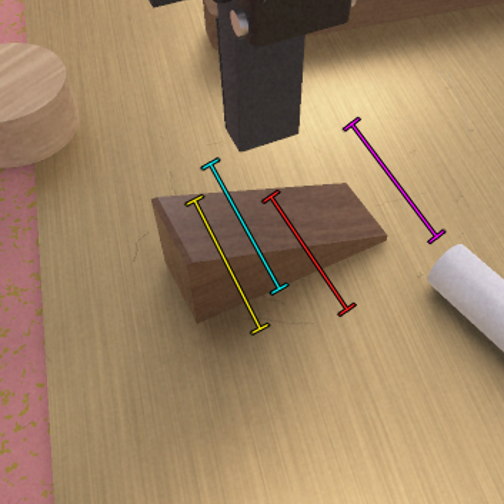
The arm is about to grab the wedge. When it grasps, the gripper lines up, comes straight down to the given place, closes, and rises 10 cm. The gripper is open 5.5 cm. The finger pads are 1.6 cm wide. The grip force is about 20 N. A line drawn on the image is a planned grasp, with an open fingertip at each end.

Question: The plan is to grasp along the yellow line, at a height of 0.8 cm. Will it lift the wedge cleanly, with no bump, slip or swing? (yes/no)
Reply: yes
